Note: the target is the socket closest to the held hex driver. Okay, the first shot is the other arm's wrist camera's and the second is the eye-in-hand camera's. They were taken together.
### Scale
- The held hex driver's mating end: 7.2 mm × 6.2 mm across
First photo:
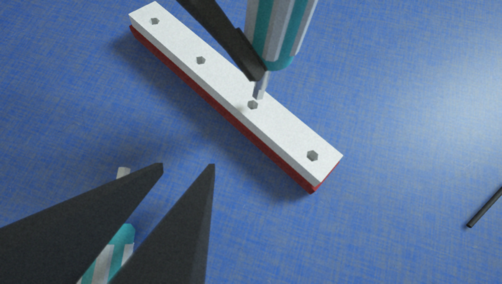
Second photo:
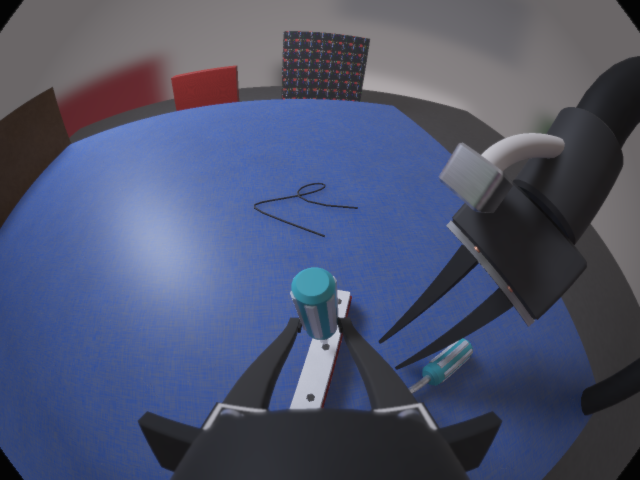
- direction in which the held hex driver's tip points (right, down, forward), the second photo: [0.09, 0.69, 0.71]
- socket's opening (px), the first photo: (252, 104)
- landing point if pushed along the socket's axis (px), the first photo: (255, 105)

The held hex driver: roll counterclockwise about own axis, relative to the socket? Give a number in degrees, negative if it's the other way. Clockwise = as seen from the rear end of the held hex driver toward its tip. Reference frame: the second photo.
0.0
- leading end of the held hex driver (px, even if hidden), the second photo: (324, 340)
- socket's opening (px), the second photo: (325, 346)
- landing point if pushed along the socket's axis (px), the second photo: (325, 344)
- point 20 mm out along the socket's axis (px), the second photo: (324, 339)

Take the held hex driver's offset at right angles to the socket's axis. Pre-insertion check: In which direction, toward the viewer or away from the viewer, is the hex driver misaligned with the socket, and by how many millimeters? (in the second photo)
Away from the viewer, 2 mm

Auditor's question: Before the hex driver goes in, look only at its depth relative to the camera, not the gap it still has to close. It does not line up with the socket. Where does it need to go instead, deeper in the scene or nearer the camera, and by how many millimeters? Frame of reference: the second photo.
Nearer the camera, 2 mm
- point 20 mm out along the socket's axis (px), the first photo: (257, 83)
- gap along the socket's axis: 10 mm
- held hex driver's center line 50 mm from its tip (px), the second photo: (319, 314)
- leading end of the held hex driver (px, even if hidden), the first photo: (257, 95)

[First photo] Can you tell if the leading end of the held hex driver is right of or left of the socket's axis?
right

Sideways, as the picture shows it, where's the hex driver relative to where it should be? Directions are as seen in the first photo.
Too far right
